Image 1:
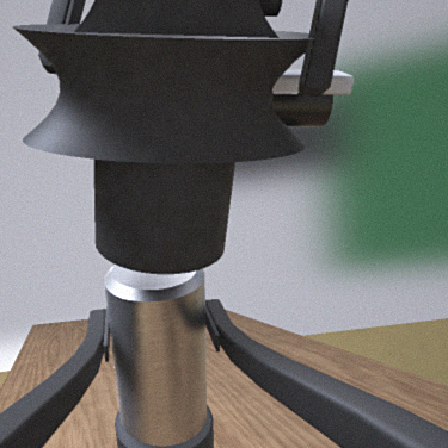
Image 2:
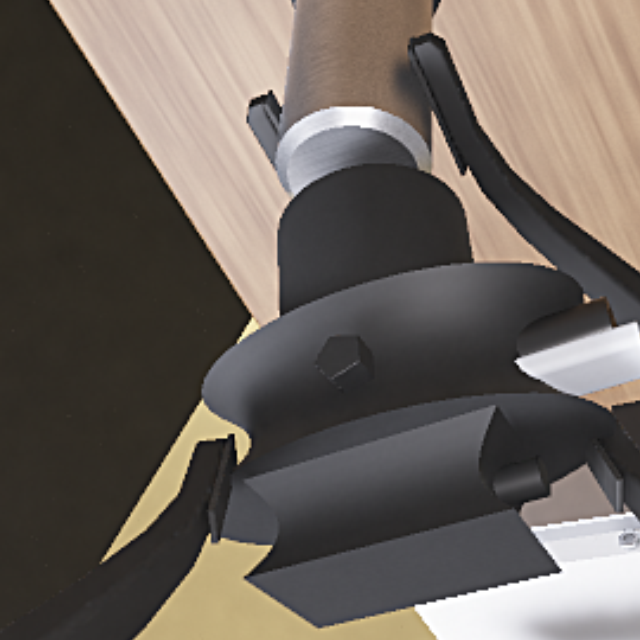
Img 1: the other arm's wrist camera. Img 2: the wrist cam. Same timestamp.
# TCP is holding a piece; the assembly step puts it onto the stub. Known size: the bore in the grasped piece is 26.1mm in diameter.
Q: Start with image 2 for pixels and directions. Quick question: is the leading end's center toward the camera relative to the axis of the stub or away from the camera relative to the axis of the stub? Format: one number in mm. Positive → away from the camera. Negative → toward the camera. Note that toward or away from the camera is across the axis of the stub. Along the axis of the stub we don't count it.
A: 3.3
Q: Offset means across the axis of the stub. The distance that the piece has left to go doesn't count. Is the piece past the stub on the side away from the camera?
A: Yes
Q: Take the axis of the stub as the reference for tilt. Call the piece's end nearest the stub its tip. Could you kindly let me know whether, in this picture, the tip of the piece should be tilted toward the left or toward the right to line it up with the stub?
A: The tip should be tilted toward the right.
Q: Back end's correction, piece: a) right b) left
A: b
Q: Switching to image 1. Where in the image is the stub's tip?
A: [153, 269]
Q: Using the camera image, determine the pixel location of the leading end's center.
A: [159, 243]
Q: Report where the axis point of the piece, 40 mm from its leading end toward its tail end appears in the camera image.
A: [170, 53]
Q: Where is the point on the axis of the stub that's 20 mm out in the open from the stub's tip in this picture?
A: [148, 190]
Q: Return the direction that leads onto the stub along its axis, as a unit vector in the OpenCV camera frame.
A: [0.07, 0.88, 0.47]
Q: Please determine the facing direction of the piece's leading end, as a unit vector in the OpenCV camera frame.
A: [-0.03, 0.86, 0.51]
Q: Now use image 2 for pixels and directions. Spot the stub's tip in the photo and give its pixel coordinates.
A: [353, 177]
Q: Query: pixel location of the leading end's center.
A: [371, 233]
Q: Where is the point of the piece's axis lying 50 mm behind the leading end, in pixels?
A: [400, 521]
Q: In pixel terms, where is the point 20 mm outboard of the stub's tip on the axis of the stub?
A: [346, 274]
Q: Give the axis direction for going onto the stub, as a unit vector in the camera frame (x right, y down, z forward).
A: [0.06, -0.83, 0.55]
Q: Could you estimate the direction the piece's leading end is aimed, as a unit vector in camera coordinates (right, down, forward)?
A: [-0.05, -0.83, 0.55]
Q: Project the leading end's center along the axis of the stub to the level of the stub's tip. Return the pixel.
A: [373, 193]
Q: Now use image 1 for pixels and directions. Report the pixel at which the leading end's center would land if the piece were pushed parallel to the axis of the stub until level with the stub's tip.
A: [161, 276]
